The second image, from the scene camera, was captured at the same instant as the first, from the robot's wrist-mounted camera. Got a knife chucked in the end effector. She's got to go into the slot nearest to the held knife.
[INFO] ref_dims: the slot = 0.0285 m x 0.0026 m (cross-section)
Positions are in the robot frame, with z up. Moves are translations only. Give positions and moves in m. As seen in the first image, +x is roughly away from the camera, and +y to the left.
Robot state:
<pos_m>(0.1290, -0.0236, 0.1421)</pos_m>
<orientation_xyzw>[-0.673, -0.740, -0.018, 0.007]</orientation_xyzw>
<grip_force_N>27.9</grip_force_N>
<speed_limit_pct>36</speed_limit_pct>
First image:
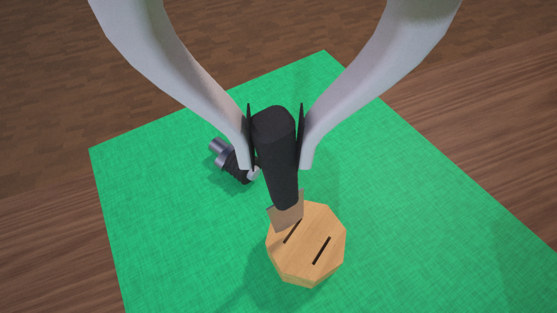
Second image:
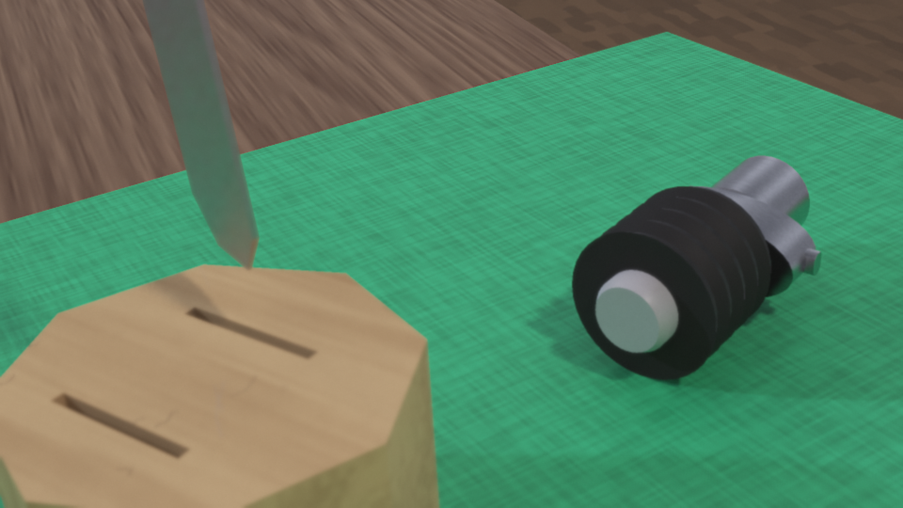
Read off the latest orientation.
[-0.673, -0.740, -0.018, 0.007]
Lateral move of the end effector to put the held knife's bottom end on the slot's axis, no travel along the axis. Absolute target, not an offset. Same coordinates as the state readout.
(0.1303, -0.0264, 0.1421)
